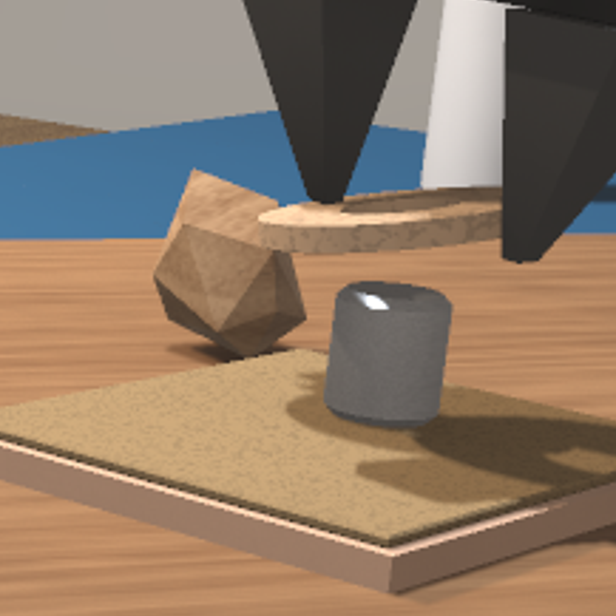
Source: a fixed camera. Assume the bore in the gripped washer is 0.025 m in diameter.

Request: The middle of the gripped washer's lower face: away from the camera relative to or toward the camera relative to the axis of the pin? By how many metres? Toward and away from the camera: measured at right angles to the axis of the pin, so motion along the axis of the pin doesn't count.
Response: Can't tell exactly from this view: somewhere between 0.0090 m toward and 0.0050 m away. A closer look or another angle would help.

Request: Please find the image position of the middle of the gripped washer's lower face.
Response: (403, 232)

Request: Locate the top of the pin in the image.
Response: (395, 290)

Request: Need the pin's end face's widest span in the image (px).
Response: 97 px

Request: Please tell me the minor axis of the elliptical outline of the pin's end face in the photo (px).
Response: 17 px

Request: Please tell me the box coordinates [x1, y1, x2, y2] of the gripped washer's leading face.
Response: [259, 212, 550, 253]

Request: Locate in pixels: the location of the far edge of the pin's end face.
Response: (396, 282)

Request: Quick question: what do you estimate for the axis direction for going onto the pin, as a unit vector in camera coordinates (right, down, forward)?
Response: [-0.05, 0.96, 0.26]

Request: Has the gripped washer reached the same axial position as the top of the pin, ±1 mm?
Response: no

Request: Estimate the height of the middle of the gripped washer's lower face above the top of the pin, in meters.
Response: 0.0126 m

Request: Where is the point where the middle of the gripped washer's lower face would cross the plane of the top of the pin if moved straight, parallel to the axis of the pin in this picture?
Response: (395, 292)

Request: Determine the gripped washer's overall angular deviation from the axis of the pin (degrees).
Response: 11°
